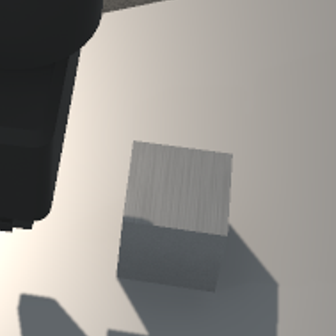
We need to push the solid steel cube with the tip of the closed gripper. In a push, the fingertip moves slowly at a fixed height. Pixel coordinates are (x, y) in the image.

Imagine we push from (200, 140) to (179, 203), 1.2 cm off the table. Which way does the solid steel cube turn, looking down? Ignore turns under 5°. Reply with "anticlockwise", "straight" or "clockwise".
straight
